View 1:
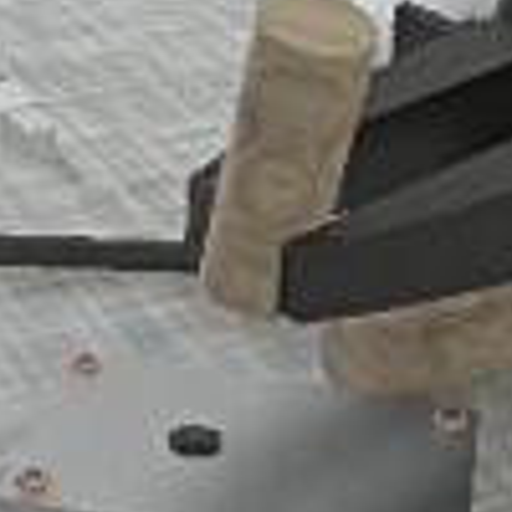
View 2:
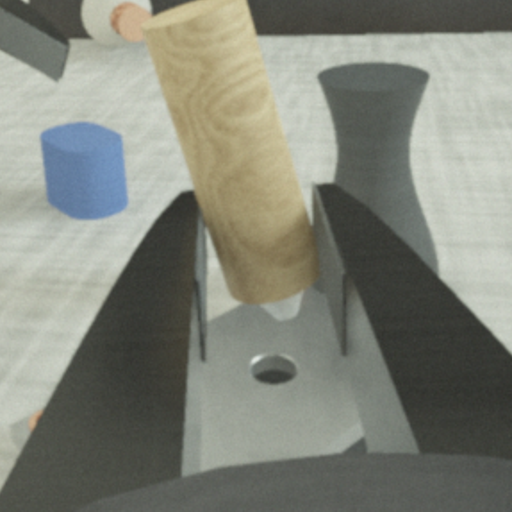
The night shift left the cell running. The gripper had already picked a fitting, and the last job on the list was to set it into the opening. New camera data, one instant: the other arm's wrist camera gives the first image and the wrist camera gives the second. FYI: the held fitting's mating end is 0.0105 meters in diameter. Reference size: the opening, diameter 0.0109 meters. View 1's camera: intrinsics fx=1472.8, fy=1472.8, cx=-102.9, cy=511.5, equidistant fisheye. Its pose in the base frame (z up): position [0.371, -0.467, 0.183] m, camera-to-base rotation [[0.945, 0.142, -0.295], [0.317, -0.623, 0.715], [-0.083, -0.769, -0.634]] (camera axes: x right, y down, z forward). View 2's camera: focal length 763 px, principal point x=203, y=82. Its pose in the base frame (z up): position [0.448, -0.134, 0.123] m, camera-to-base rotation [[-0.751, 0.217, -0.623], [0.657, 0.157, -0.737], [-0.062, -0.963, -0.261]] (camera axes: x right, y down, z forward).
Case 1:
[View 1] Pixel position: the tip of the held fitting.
x=244, y=315
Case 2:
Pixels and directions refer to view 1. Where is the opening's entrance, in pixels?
x=195, y=441
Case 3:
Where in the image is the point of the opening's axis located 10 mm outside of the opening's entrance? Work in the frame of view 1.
x=197, y=398
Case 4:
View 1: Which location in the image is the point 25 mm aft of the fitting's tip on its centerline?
x=270, y=214
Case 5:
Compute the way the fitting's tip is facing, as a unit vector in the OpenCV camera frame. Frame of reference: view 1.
[-0.02, 0.62, 0.78]
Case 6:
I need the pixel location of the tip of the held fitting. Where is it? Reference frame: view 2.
x=286, y=312
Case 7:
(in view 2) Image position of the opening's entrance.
x=273, y=368
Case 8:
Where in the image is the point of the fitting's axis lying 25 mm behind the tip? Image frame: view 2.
x=252, y=204
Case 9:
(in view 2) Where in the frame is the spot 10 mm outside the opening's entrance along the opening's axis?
x=271, y=330
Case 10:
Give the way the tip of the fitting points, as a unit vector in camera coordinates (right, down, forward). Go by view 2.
[0.29, 0.93, 0.23]
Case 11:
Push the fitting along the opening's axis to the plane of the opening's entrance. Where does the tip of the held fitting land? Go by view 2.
x=289, y=405
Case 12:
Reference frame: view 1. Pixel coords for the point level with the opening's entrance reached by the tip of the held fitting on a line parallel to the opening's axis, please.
x=238, y=412
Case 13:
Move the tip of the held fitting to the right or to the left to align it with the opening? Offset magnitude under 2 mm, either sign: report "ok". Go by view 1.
Left
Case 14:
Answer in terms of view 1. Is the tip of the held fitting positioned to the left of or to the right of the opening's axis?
Right
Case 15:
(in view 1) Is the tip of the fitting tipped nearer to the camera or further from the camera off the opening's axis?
Further
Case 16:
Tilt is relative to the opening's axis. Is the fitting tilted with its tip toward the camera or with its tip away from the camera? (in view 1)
It's tilted 11° with its tip away from the camera.
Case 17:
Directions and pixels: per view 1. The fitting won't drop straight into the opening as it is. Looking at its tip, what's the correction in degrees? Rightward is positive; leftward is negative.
+8°
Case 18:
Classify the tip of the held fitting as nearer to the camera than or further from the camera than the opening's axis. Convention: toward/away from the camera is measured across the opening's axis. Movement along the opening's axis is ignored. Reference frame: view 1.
Further
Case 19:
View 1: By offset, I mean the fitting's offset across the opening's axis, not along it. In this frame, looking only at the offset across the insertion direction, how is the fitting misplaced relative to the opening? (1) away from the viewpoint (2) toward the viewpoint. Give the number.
1
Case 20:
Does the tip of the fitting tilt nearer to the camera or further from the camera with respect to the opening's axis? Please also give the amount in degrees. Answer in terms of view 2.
0°
